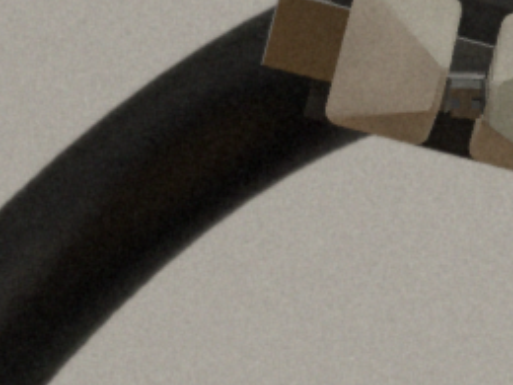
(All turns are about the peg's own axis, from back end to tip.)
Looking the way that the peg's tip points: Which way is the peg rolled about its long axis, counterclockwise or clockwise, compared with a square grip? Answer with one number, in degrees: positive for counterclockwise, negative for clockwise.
-13
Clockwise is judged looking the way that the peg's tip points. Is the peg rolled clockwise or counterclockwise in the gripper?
clockwise
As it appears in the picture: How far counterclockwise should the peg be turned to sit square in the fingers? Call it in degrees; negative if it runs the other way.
-13
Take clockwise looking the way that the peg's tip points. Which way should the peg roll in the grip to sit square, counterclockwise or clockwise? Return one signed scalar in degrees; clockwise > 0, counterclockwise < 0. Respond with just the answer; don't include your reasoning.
-13
